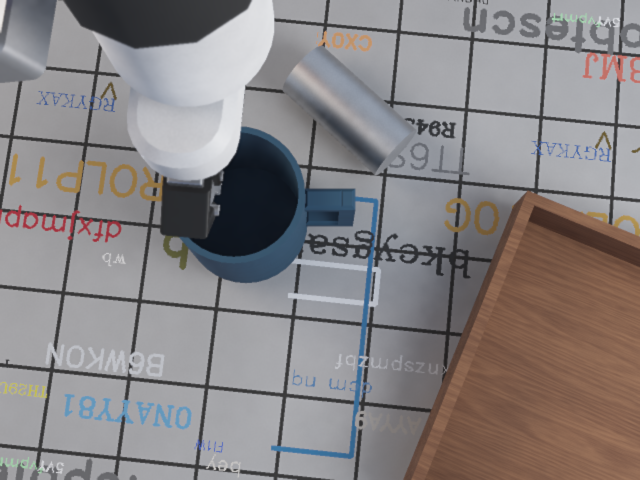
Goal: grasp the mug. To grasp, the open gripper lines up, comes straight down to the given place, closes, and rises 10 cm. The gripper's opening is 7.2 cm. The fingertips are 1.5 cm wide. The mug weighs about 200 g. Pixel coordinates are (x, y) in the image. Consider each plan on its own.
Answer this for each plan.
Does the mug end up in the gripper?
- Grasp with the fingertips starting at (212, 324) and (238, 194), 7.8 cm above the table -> Yes.
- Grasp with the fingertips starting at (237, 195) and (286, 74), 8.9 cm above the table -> No.
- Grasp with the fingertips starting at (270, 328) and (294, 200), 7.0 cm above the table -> No.
